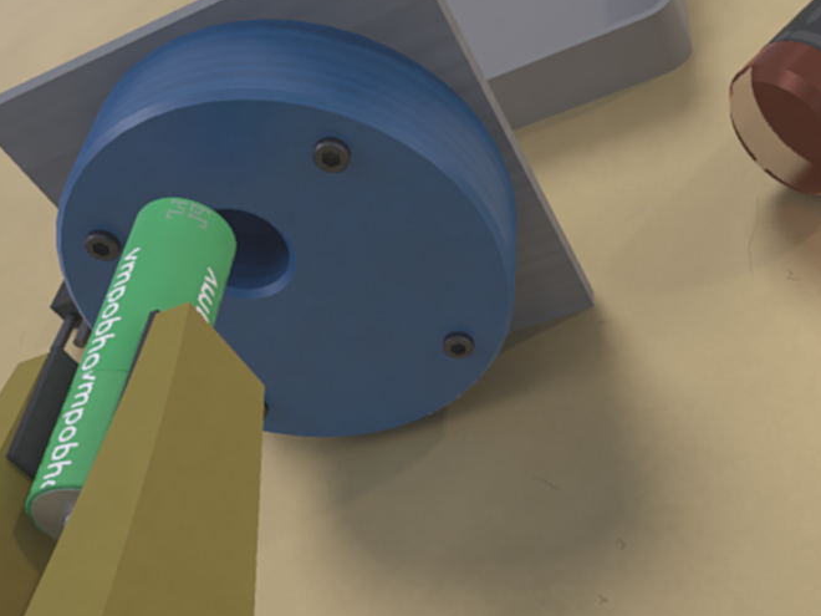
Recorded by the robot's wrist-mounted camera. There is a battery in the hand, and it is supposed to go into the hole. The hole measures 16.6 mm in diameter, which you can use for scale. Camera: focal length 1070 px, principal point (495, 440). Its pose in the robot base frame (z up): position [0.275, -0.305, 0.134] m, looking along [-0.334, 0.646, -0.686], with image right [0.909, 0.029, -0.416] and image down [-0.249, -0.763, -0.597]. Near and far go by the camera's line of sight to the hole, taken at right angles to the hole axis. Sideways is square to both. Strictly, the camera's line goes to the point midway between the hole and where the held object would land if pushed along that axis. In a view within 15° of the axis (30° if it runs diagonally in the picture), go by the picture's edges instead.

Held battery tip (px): (186, 235)
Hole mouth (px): (236, 255)
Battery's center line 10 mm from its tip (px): (170, 283)
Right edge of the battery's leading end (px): (235, 252)
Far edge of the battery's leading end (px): (177, 268)
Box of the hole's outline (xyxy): [184, 213, 288, 293]
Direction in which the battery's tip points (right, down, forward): [0.05, -0.78, 0.62]
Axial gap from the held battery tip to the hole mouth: 12 mm
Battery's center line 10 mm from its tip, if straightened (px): (171, 281)
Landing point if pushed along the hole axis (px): (203, 184)
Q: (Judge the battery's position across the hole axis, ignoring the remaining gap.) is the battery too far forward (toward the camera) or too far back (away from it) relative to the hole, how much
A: too far forward, 12 mm
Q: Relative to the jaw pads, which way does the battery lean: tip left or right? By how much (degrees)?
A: Right, 2°
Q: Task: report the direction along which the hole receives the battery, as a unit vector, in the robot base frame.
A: [0.00, 1.00, 0.00]
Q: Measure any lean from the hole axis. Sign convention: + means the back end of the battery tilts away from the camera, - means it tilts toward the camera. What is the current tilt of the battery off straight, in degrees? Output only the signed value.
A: +2
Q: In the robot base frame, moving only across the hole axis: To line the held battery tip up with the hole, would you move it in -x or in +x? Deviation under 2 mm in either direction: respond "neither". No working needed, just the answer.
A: -x
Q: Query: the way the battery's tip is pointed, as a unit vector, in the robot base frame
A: [0.03, 1.00, 0.02]
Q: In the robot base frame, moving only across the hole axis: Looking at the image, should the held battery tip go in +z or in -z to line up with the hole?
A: -z
